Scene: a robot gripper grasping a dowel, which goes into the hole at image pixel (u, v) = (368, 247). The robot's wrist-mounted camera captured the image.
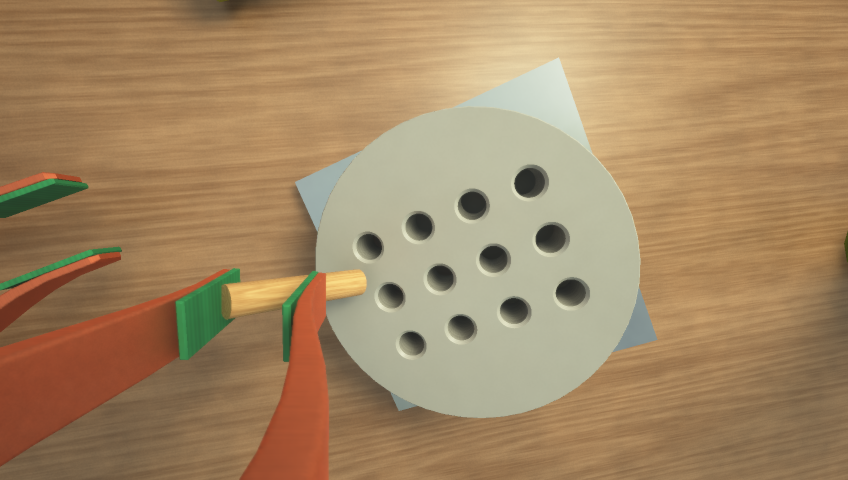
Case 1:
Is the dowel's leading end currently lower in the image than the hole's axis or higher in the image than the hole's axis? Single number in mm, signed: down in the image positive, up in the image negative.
14.2
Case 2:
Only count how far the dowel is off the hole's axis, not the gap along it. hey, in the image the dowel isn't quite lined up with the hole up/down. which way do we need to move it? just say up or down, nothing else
up
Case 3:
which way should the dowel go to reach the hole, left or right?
right
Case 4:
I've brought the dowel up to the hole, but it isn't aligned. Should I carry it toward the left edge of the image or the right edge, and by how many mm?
The right edge, 3.6 mm
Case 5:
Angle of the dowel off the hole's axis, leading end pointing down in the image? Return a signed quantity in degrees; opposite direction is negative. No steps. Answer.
6
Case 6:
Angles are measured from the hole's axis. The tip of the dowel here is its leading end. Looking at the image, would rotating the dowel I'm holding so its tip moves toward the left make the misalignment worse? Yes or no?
No
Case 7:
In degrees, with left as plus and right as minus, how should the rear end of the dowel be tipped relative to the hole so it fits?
-33°
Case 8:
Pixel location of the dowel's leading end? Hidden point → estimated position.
(358, 282)
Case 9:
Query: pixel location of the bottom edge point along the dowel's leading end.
(357, 294)
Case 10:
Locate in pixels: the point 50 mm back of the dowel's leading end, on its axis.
(227, 301)
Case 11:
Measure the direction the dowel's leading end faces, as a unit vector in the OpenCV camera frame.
[0.67, -0.03, 0.74]
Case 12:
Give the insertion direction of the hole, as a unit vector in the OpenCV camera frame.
[0.16, -0.19, 0.97]
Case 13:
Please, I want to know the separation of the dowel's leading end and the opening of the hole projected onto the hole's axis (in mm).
3.1 mm
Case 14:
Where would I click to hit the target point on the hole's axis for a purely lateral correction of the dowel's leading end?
(365, 249)
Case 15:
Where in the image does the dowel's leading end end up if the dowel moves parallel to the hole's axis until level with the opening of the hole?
(360, 279)
